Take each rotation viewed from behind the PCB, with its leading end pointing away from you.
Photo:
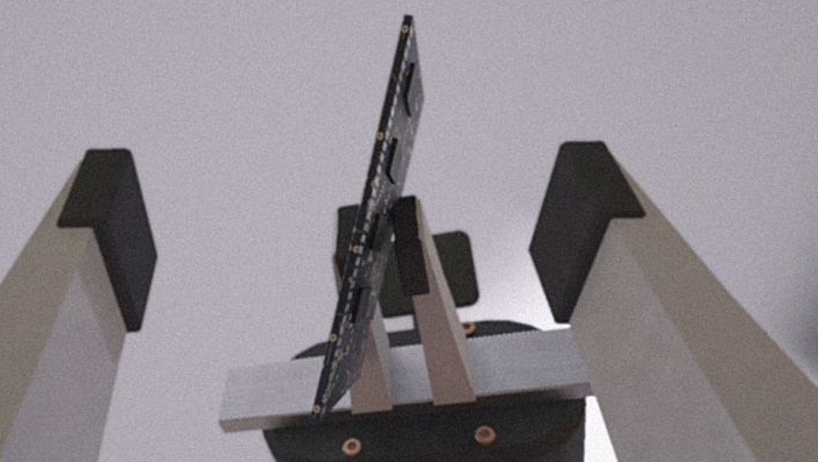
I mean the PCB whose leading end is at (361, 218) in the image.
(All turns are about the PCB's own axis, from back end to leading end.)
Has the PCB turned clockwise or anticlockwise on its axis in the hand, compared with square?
anticlockwise
